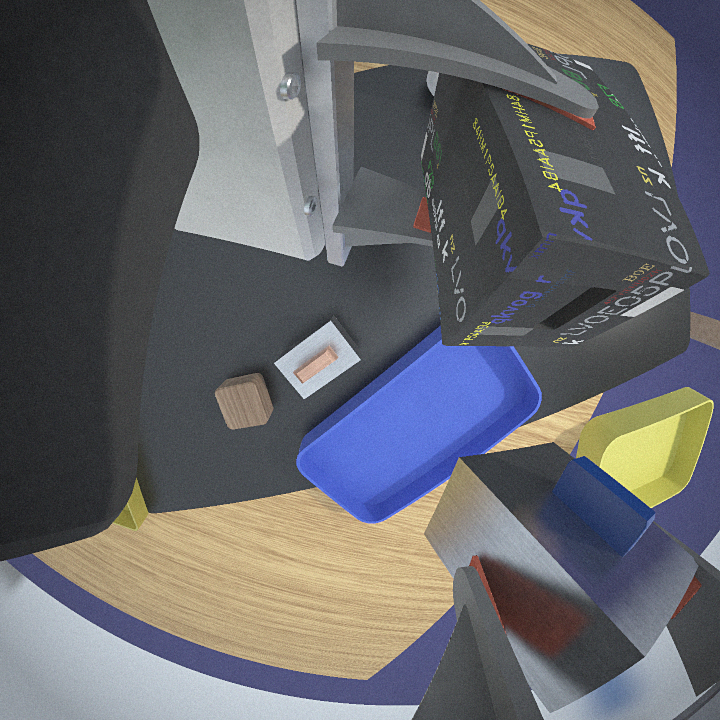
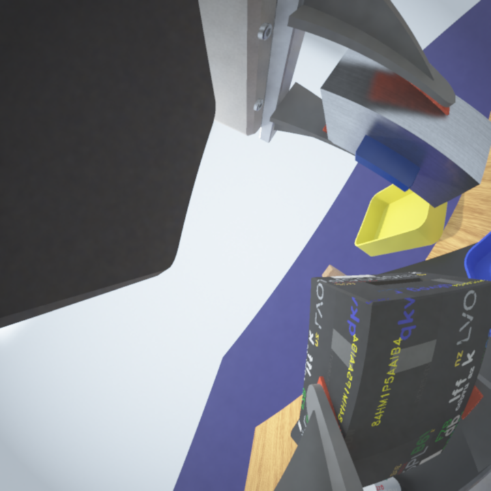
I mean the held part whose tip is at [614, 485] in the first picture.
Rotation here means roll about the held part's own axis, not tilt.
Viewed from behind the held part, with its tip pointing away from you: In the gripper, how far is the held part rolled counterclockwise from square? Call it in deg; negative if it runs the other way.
-20
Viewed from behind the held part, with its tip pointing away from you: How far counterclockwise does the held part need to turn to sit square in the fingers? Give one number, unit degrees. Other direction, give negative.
20
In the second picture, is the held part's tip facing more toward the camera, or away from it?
Toward
